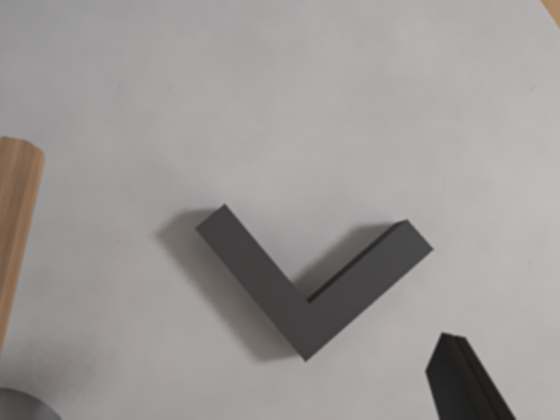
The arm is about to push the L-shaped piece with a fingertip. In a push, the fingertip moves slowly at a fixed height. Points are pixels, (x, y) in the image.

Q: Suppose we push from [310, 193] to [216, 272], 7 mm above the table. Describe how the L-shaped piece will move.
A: It slides, and turns counterclockwise by about 40° (seen from above).
